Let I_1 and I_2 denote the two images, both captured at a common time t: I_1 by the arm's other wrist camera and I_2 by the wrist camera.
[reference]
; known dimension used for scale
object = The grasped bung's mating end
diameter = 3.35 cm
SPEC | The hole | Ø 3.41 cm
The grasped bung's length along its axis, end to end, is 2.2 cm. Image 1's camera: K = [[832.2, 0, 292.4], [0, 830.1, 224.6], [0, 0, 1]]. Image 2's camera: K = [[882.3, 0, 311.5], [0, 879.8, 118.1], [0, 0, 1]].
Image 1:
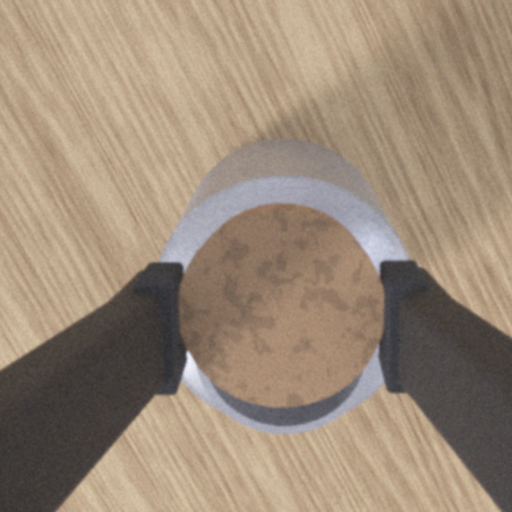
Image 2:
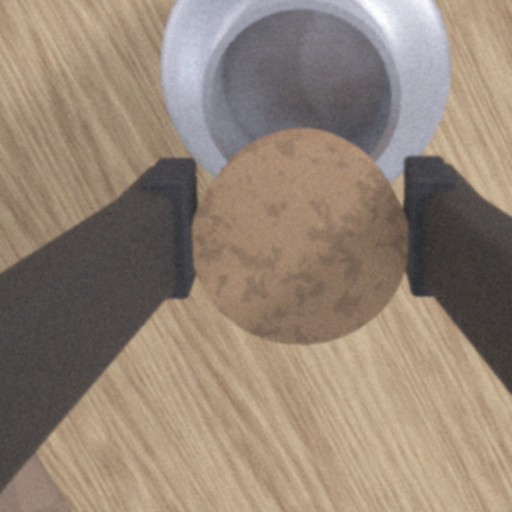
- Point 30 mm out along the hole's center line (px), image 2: [295, 138]
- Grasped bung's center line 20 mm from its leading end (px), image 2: [300, 241]
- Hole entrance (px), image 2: [301, 99]
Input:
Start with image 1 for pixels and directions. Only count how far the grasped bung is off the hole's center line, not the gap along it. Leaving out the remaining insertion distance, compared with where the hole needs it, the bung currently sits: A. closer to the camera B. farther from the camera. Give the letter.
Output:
A
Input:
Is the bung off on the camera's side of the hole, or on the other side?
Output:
the camera's side
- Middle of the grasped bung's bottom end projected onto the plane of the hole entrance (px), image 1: [283, 266]
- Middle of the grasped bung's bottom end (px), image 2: [302, 202]
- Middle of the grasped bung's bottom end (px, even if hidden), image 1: [283, 274]
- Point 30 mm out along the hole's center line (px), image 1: [285, 416]
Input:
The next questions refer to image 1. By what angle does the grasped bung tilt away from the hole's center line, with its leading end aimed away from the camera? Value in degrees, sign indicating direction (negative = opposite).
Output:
0.1
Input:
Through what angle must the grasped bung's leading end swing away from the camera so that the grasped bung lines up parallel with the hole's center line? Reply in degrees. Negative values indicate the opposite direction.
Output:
-0.1
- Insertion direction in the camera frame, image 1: [-0.01, -0.23, 0.97]
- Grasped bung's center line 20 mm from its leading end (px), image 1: [281, 307]
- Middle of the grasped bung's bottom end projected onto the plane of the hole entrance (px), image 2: [302, 192]
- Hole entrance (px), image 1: [284, 351]
